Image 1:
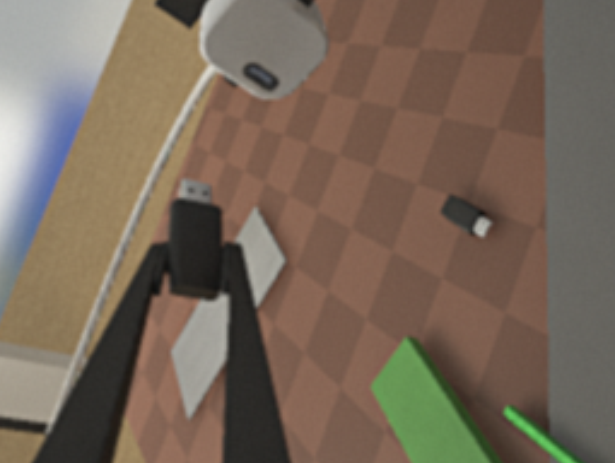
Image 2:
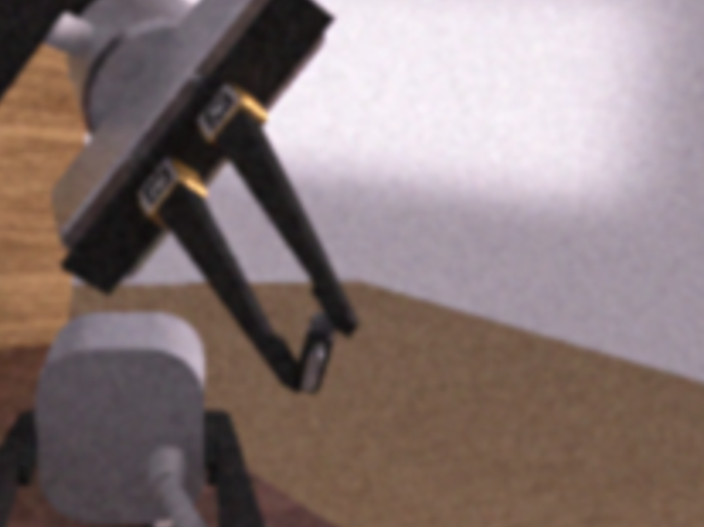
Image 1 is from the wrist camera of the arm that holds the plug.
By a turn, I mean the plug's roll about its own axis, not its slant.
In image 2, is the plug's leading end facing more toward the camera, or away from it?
toward

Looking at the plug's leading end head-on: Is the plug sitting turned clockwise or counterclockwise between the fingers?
counterclockwise

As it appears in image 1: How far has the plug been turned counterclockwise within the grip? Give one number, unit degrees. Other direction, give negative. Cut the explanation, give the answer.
-24

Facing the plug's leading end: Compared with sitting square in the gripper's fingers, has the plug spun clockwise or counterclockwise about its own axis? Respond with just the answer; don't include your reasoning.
counterclockwise

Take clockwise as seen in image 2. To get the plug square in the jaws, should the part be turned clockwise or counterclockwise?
clockwise

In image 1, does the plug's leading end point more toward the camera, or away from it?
away
